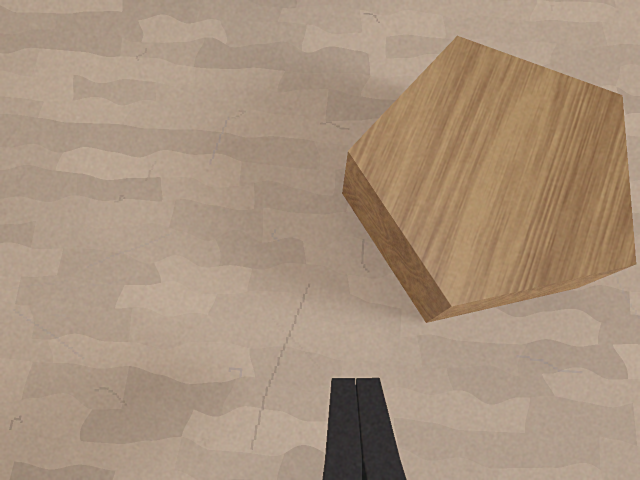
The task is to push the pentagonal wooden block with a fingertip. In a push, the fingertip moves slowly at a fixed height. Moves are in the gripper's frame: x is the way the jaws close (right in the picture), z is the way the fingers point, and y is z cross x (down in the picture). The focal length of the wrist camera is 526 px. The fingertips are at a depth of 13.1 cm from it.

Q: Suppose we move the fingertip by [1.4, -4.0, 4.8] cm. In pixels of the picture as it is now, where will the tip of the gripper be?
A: [397, 168]

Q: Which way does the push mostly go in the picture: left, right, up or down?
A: up

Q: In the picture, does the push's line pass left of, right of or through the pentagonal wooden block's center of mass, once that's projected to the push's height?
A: Left of it

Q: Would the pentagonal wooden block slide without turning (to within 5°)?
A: No

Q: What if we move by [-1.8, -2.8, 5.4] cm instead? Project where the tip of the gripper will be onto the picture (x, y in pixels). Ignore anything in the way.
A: [288, 193]

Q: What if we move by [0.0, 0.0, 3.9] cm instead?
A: [346, 298]

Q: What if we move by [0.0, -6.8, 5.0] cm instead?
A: [352, 63]

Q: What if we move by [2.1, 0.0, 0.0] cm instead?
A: [436, 398]
